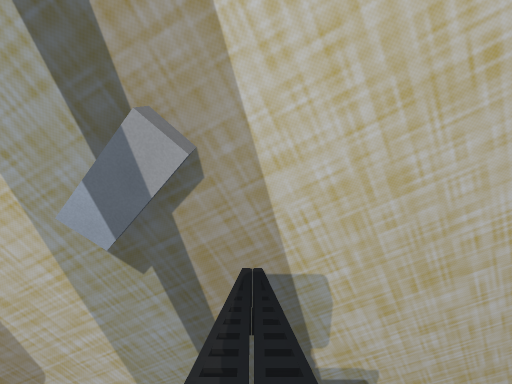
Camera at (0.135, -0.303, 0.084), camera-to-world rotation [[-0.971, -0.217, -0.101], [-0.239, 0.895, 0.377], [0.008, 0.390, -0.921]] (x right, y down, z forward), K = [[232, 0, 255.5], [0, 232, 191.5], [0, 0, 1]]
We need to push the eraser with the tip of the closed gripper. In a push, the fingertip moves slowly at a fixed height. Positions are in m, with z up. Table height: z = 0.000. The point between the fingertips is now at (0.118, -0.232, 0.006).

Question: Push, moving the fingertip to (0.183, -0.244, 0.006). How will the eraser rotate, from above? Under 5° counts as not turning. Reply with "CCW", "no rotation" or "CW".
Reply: CW
